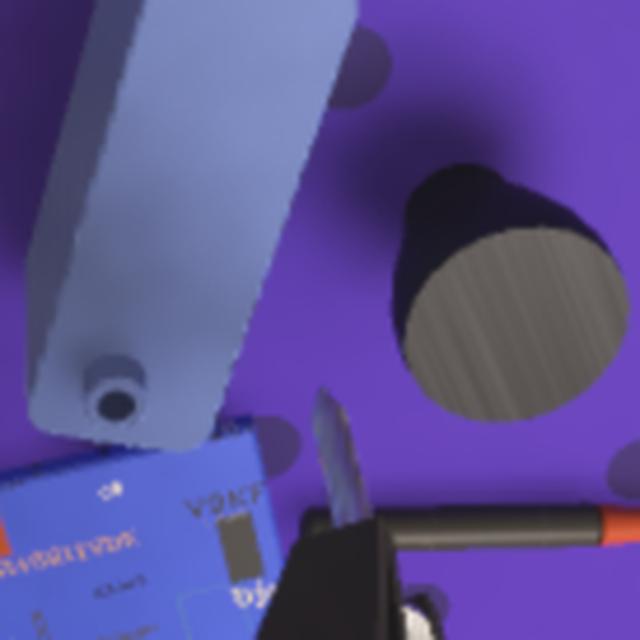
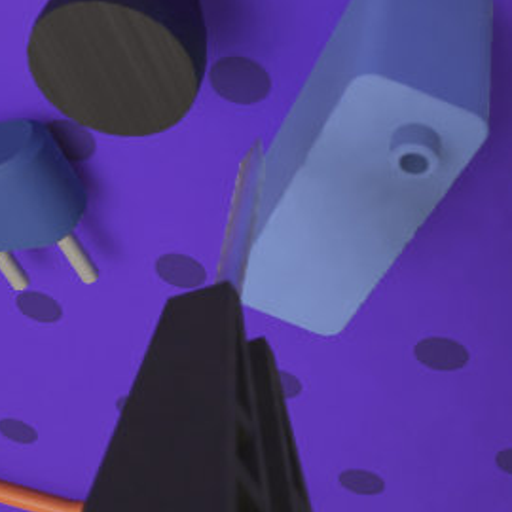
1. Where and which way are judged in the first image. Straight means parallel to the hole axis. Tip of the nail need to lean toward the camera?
Yes

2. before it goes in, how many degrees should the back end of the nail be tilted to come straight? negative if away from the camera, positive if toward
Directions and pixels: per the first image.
-2.4°

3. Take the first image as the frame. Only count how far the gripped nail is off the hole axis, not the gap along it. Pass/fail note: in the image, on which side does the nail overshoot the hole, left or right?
Right

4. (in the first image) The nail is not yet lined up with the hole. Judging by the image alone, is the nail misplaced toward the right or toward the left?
Toward the right

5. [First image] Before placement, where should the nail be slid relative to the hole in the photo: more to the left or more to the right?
It should be slid more to the left.

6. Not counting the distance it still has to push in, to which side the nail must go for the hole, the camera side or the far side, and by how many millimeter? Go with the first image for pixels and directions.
To the camera side, 3 mm.

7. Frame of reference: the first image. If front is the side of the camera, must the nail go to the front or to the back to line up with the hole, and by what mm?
To the front, 3 mm.

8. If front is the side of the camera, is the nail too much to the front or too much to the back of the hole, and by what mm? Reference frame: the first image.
Too much to the back, 3 mm.

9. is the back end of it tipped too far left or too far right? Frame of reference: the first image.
left

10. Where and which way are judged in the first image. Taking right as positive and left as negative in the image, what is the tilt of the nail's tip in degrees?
1.8°

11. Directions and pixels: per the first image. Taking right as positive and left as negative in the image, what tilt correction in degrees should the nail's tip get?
-1.8°
